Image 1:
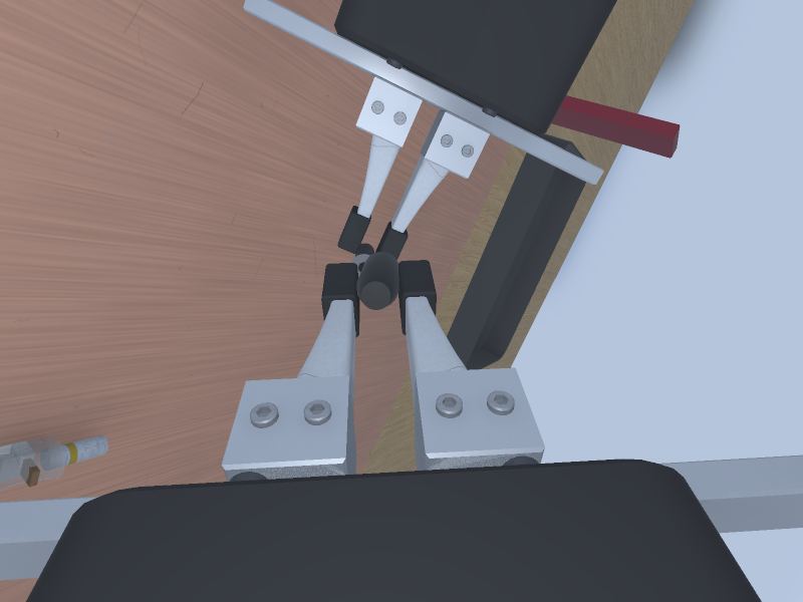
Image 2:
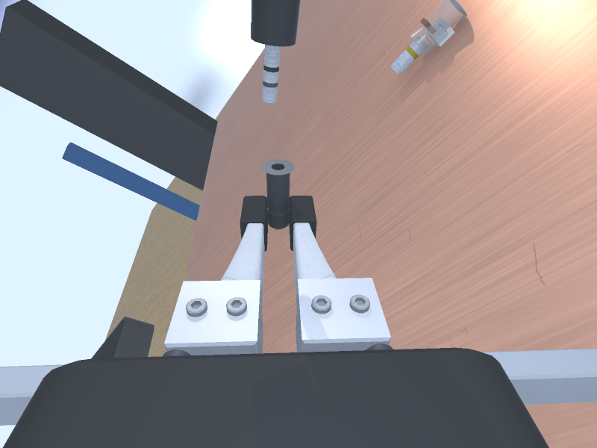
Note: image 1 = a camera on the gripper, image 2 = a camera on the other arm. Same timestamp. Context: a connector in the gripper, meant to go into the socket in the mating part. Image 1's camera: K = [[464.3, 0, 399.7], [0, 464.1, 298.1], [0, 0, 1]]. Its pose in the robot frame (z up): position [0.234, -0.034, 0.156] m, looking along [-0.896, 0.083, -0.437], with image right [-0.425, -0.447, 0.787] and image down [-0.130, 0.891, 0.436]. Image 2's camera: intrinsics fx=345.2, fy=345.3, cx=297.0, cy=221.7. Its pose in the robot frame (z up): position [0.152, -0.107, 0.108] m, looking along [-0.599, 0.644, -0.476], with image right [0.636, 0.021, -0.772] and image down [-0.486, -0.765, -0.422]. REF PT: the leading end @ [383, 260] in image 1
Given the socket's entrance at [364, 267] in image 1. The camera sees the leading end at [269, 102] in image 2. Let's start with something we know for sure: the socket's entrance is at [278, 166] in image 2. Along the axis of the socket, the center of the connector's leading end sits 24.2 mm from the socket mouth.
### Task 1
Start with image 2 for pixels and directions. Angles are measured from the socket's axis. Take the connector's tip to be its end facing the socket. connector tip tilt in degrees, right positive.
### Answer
-5
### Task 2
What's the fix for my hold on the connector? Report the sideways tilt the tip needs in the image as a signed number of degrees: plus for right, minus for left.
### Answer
5°
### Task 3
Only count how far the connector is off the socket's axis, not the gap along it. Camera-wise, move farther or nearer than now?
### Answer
Farther
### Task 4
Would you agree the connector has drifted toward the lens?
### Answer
Yes
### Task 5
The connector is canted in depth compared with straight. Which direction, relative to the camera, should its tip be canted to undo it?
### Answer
Toward the camera
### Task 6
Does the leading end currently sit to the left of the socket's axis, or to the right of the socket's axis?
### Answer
Left
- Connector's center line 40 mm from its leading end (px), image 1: [376, 293]
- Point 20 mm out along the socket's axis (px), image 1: [363, 285]
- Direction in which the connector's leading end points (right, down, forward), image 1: [0.01, -0.27, 0.96]
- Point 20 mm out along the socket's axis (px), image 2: [277, 103]
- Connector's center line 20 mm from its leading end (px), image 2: [275, 8]
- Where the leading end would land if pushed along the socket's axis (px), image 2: [271, 186]
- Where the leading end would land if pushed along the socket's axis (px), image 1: [382, 241]
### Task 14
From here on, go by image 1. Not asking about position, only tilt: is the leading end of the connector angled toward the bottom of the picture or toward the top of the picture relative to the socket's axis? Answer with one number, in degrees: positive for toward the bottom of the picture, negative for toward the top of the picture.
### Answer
+5
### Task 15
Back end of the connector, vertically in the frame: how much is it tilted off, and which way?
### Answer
5°, up
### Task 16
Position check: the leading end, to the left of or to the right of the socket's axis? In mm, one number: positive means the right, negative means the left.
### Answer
+7
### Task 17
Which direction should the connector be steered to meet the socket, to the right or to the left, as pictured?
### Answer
It should be steered to the left.
